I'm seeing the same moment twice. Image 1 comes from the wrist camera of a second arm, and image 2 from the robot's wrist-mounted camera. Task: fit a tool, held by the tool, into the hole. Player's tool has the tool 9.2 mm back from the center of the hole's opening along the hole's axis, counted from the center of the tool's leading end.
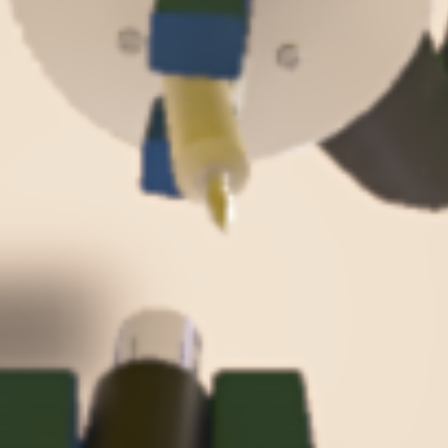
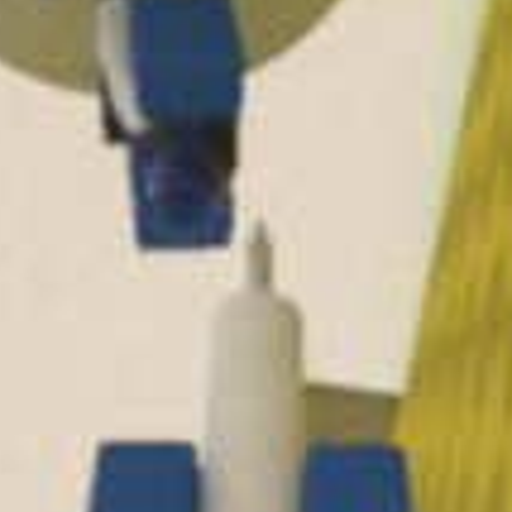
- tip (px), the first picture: [224, 232]
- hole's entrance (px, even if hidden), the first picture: [159, 343]
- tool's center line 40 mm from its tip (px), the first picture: [196, 92]
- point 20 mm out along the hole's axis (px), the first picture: [171, 248]
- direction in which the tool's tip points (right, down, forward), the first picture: [0.04, 0.54, -0.84]
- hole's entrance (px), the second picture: [185, 212]
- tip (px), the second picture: [260, 219]
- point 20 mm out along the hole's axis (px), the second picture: [174, 326]
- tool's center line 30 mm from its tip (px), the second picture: [253, 447]
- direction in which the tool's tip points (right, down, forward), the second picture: [0.02, -0.75, 0.66]
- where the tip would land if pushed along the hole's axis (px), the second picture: [261, 171]
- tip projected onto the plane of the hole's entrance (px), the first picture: [222, 277]

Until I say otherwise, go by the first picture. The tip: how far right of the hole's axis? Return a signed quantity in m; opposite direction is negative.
0.0058

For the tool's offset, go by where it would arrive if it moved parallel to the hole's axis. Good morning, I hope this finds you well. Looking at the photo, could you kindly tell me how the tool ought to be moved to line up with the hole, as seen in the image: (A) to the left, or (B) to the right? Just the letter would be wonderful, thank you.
A

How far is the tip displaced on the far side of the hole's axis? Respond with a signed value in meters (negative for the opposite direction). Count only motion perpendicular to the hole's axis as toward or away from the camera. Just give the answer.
-0.0086

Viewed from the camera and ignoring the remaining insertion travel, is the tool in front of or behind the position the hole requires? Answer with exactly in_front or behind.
in_front

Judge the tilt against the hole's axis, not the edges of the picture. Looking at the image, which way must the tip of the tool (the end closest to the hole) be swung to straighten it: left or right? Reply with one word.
left

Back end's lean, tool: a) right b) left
b

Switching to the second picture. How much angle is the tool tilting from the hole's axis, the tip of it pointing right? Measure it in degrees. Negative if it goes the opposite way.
0

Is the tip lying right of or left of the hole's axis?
right

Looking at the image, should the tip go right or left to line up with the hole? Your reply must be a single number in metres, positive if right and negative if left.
-0.0083
